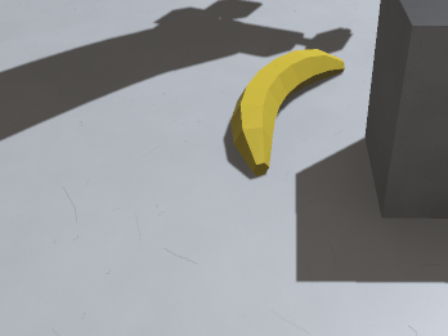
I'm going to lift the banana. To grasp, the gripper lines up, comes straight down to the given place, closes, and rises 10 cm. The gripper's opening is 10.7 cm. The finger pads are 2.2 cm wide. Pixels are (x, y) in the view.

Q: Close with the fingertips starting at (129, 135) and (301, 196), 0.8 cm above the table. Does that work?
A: No
